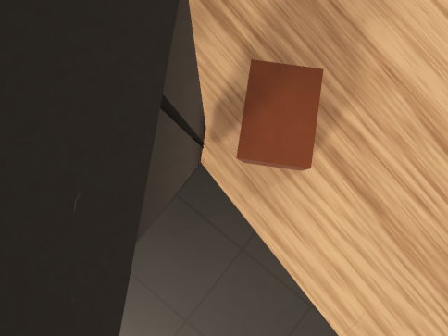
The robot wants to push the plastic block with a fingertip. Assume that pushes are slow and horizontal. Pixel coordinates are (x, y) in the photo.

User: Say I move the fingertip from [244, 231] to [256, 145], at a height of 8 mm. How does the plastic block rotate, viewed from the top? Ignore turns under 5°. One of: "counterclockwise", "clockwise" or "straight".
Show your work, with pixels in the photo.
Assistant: In the photo, it goes mostly up.
The center of mass is at [279, 121]. Projected to the push's height, it's at [278, 125].
The push's line passes left of the center of mass.
Pushing up, left of the center of mass, turns it clockwise.
Answer: clockwise
